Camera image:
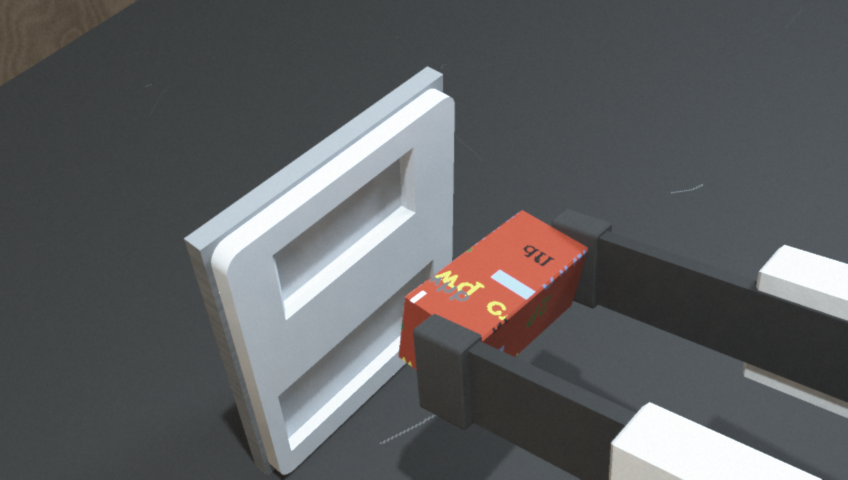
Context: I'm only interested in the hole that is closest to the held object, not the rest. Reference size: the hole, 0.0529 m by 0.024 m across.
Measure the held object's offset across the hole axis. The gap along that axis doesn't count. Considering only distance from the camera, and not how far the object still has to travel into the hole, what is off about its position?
It is too far from the camera
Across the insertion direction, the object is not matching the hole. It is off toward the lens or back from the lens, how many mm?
Back from the lens, 4 mm.
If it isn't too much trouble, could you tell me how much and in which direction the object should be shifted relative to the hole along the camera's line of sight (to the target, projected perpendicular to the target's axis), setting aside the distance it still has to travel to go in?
4 mm toward the camera
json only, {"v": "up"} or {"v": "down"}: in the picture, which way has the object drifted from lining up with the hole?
{"v": "up"}
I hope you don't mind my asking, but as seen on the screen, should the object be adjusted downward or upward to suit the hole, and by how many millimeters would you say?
Downward, 6 mm
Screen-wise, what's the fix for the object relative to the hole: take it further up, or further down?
Take it further down on the screen.
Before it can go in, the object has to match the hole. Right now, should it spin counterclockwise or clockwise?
counterclockwise
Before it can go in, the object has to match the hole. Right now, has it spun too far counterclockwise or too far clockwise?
clockwise
